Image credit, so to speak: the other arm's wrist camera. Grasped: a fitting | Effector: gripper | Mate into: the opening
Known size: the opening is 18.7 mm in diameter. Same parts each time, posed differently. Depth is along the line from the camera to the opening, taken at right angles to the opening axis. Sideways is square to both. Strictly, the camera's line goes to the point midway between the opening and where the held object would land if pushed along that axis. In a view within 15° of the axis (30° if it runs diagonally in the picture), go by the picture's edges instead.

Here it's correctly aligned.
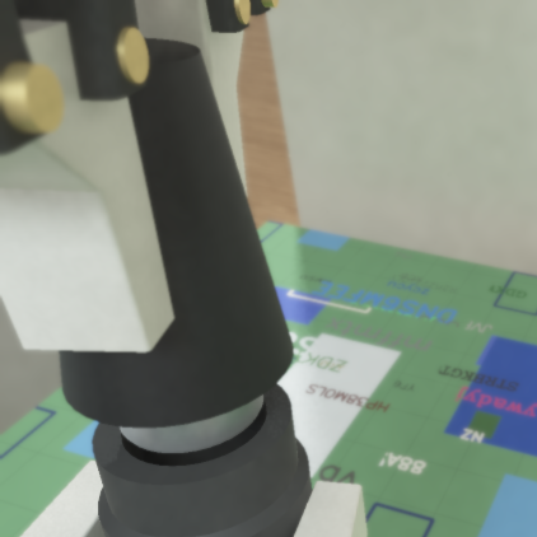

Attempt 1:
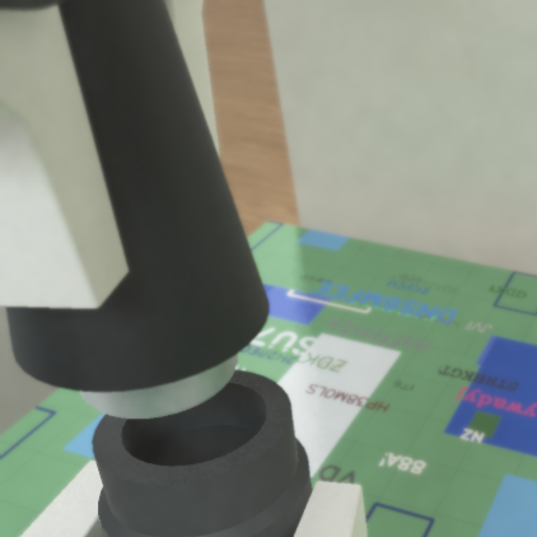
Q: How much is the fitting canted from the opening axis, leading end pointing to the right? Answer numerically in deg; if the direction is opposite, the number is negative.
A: 1

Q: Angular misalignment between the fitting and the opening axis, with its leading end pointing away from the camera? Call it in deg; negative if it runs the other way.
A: 3

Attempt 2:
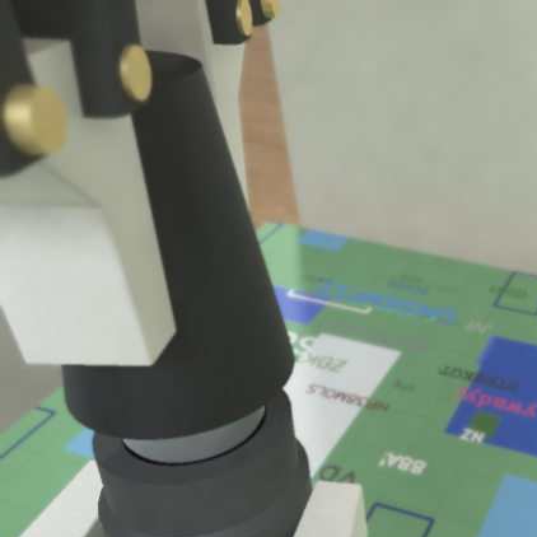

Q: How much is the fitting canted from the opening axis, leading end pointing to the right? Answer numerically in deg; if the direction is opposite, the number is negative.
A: 0

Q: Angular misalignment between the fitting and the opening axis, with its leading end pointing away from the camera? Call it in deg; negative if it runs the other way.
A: 1

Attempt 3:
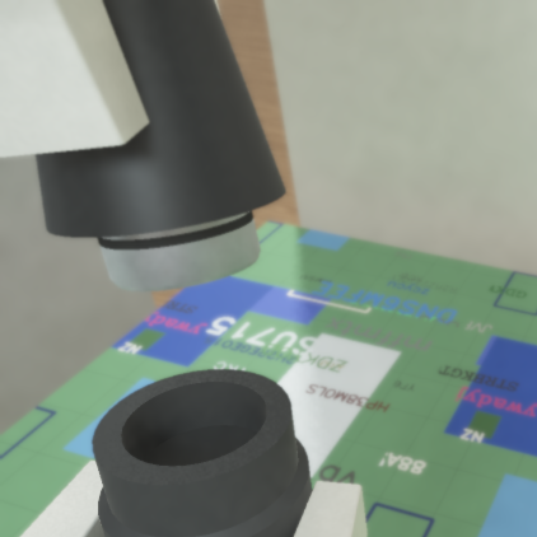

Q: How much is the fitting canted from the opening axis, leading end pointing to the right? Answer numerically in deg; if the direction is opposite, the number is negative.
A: 4

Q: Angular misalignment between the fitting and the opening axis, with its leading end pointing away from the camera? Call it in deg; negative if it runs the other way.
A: -11

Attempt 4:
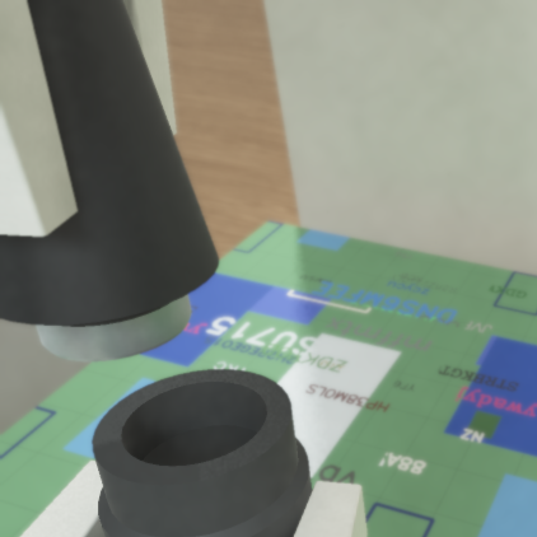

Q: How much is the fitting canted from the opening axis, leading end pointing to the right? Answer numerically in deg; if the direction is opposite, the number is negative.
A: 1

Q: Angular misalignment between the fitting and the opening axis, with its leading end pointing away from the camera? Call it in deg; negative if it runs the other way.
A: -2

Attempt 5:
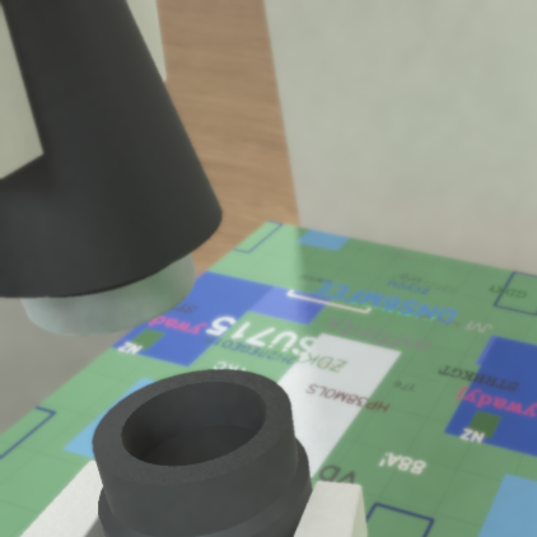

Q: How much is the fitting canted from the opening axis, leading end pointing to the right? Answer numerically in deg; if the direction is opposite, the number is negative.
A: 5

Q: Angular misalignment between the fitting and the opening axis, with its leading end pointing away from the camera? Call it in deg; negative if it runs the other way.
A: 1

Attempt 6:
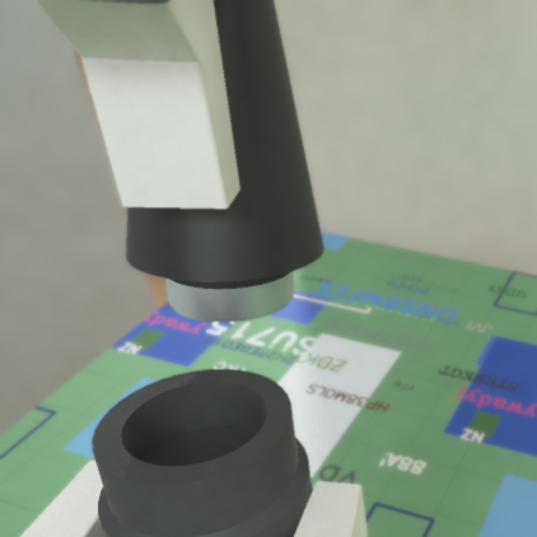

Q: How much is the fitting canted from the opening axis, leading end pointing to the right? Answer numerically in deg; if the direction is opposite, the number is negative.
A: -4

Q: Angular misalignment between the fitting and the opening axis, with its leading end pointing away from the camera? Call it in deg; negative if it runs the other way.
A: -6
